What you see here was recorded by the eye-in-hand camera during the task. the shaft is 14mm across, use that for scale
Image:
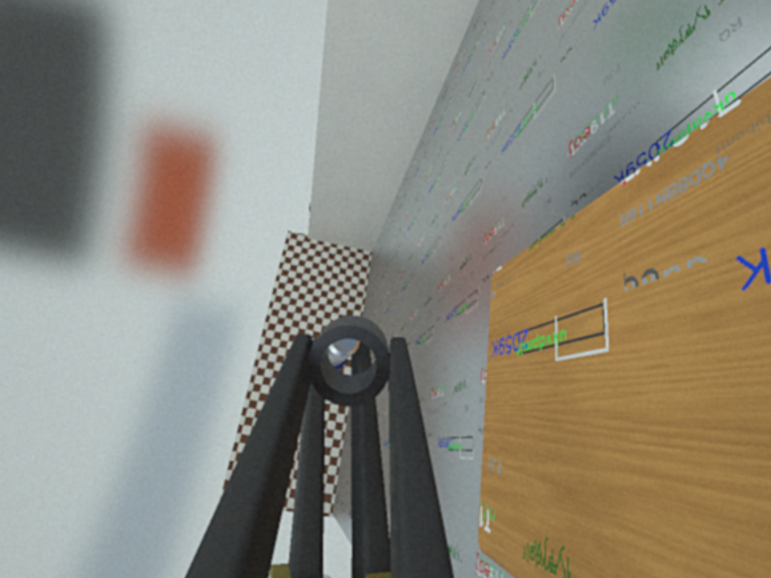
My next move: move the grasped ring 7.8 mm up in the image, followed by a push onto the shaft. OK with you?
No. Tilt the grasped ring's rear end 13° right and 24° up in the image, pivoting on its leading end. Then make that move, and slide it straight on.

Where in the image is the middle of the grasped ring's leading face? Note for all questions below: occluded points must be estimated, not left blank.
[352, 351]

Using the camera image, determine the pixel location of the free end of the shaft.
[344, 339]

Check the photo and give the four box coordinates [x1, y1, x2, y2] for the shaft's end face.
[331, 326, 356, 352]

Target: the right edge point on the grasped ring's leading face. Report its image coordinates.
[388, 354]

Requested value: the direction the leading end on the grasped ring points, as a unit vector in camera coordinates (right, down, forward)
[0.01, -0.08, 1.00]

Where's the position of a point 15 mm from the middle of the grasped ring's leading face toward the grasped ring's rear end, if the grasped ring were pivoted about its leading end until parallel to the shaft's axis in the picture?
[360, 344]

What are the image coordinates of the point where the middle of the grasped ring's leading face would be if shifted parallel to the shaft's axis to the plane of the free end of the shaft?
[344, 358]

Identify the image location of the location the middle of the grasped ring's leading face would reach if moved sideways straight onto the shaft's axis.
[352, 330]
